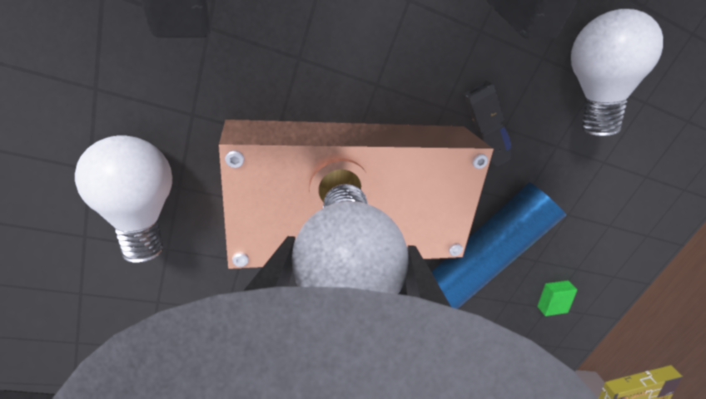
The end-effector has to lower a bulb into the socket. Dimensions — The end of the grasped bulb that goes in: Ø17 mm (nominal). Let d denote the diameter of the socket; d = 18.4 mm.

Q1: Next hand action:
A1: Swing the bulb's rear end 6.2 degrees to the right and 7.0 degrees further from the camera, pivoting on its leading end. Shift the bulb 2.5 mm further from the camera. Then guide it straight in.
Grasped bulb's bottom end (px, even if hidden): (345, 203)
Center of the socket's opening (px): (340, 189)
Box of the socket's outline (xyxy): [318, 169, 361, 207]
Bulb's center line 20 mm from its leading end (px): (347, 229)
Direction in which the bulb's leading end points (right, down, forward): [-0.06, -0.42, 0.90]
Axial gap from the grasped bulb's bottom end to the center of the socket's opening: 16.0 mm
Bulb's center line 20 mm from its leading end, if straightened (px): (355, 233)
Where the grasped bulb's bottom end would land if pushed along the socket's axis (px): (338, 184)
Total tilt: 9.4 degrees
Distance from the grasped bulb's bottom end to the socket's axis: 2.5 mm
